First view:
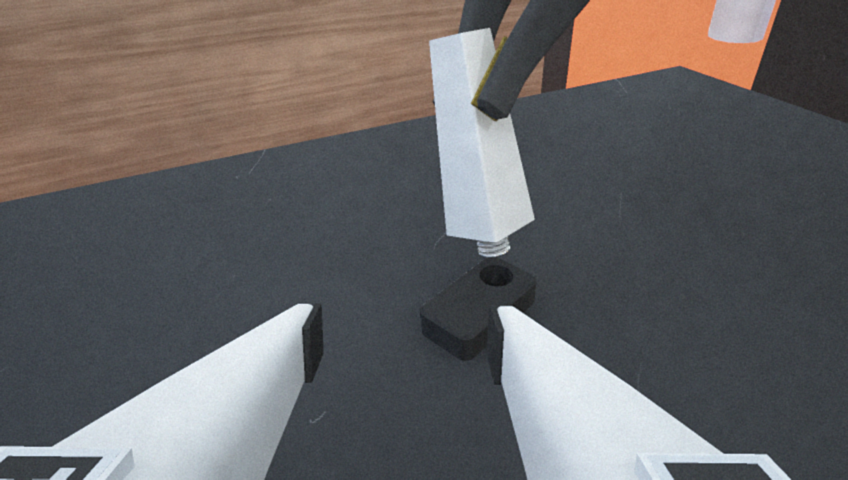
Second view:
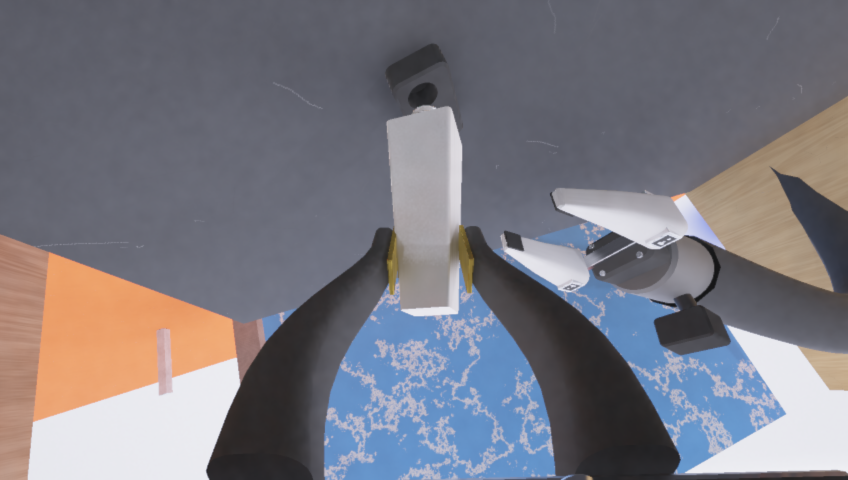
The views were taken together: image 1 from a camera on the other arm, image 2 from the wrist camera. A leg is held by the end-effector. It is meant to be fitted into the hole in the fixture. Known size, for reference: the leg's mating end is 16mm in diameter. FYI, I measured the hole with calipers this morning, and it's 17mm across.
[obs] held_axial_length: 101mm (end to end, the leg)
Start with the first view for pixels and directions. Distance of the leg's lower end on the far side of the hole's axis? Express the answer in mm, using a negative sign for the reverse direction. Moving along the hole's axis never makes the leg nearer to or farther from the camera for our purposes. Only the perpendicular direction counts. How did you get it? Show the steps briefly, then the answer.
The first view: leading end at (494, 250), hole at (496, 275)
The second view: leading end at (425, 116), hole at (423, 96)
Let g be the gap along the axis, d the offset away from the first view's camera, and s the offset to the right in the first view
s ≈ -1.7 mm
In the first view it looks 12.1 mm out along the axis: 0.77 g + 0.64 d = 12.1
In the second view it looks 9.0 mm out along the axis: 0.72 g - 0.58 d - 0.38 s = 9.0
Solving: g = 13.6 mm, d = 2.5 mm
Final answer: +2.5
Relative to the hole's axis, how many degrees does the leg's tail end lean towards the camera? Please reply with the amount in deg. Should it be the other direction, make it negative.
-14
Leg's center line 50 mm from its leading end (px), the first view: (478, 151)
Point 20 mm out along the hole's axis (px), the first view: (498, 243)
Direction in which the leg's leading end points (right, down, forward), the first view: [0.19, 0.92, 0.33]
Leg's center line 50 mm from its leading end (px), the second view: (428, 200)
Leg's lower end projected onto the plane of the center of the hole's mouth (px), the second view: (417, 97)
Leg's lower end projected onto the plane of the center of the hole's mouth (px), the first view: (493, 272)
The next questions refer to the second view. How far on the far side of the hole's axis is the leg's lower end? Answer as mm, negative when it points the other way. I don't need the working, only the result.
-1.2
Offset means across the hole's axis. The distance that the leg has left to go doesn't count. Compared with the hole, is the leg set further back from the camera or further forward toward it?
Further forward
